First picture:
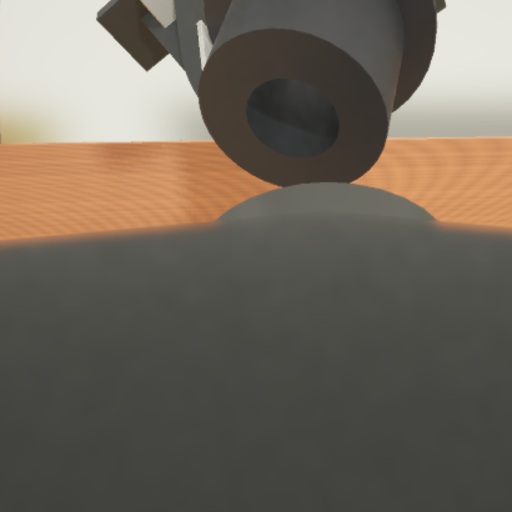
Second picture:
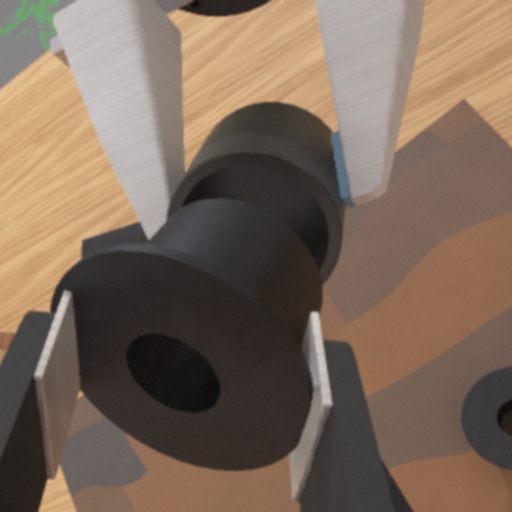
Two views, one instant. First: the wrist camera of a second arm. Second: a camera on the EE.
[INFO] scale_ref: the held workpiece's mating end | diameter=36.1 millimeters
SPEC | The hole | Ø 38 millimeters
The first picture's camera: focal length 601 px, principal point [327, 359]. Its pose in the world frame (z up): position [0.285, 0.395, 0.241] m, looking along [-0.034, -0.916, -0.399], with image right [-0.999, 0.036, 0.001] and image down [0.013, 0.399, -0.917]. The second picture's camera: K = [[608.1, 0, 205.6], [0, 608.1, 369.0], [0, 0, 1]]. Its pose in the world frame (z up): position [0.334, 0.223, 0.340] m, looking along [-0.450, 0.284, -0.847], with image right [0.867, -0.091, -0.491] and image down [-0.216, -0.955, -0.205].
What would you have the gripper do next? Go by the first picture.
Tilt the held workpiece's tail end 12° left, pivoting on its leading end. Move the held workpiece 5.0 mm right and 6.3 mm away from the camera. Then guide it straight in.
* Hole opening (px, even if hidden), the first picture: [324, 277]
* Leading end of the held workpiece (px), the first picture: [292, 120]
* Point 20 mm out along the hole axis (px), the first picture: [320, 191]
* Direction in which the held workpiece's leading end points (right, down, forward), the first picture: [-0.18, 0.87, -0.47]
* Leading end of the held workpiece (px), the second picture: [235, 281]
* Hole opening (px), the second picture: [251, 238]
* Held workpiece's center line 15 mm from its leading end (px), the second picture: [204, 326]
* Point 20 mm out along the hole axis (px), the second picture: [236, 281]
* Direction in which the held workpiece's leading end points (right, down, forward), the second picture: [0.41, -0.65, 0.64]
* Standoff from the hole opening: 32.1 mm
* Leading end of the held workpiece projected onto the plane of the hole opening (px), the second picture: [259, 210]
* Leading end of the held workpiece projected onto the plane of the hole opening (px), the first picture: [293, 254]
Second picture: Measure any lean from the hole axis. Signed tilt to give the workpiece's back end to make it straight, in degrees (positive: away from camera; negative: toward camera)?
-7°
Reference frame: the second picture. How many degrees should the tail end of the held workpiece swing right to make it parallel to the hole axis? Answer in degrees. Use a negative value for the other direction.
10
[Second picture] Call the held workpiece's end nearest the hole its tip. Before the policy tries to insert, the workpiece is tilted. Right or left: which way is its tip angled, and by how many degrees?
Right, 10 degrees
